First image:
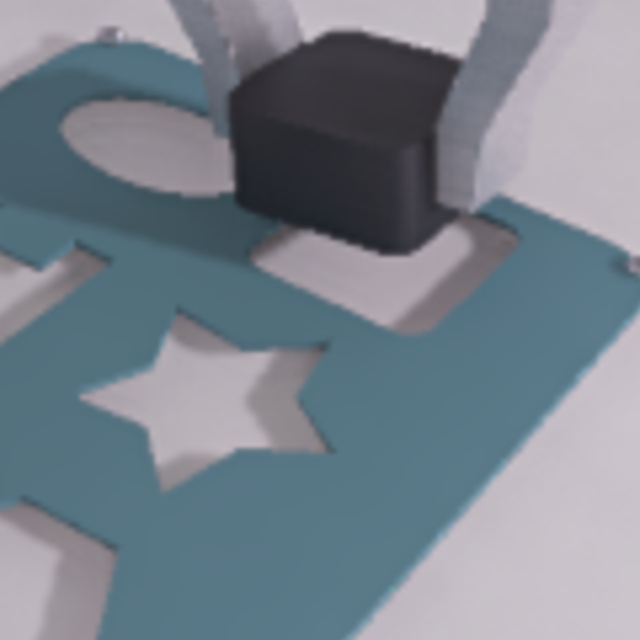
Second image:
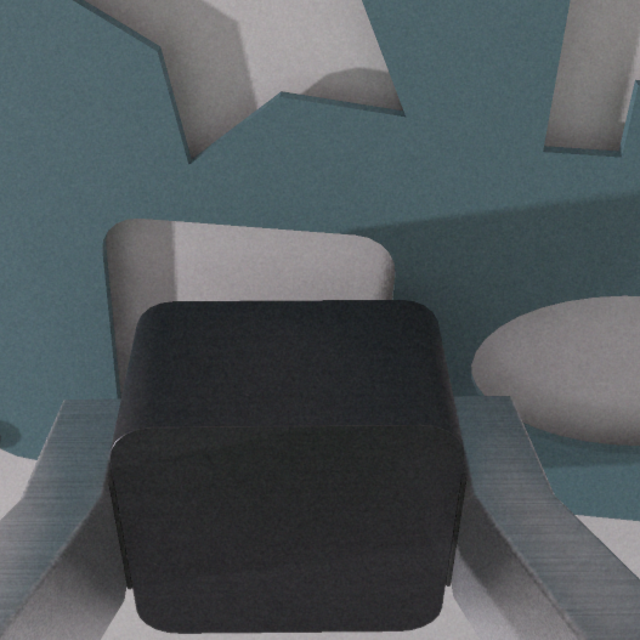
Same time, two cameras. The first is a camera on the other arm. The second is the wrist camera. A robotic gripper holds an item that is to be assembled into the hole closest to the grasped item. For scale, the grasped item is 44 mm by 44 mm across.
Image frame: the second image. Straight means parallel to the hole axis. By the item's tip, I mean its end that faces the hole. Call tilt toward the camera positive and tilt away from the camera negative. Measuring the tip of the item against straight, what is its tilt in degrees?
+2.6°
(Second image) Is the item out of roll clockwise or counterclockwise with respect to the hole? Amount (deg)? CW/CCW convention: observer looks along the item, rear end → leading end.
counterclockwise, 1.4°
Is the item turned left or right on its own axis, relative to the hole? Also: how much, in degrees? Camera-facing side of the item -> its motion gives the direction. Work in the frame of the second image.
left, 1.4°
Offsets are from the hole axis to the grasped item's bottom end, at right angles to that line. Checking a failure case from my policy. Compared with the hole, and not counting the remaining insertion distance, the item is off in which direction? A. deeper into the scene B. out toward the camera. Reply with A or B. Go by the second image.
A
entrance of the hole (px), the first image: (387, 244)
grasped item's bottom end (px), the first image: (371, 188)
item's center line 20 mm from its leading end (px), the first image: (368, 101)
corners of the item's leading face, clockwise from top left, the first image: (223, 204), (341, 122), (512, 172), (405, 263)
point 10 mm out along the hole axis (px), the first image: (389, 206)
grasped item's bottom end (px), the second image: (288, 409)
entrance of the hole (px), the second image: (247, 345)
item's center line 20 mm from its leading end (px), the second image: (288, 518)
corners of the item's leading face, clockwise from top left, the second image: (132, 301), (442, 298), (419, 499), (159, 501)
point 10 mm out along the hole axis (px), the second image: (237, 387)
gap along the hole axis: 8.2 mm
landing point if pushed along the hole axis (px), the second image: (294, 374)
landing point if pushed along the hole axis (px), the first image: (370, 219)
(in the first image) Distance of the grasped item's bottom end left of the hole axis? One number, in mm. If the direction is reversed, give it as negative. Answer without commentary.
3.9
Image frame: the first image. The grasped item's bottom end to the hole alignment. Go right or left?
right
